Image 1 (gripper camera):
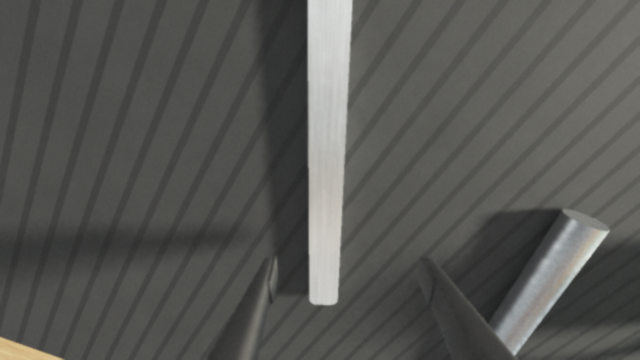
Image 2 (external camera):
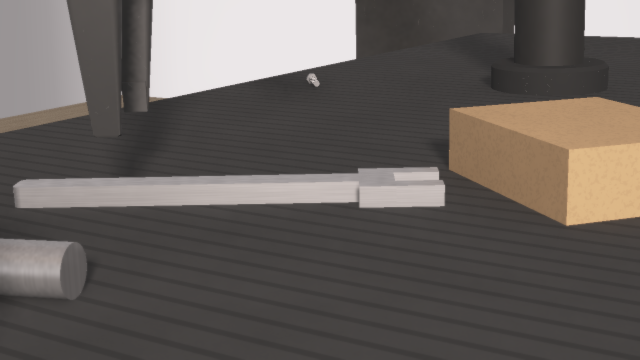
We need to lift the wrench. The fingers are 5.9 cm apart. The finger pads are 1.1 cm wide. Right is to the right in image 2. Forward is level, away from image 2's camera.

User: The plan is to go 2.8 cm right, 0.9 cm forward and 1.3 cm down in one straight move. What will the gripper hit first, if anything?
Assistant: Nothing
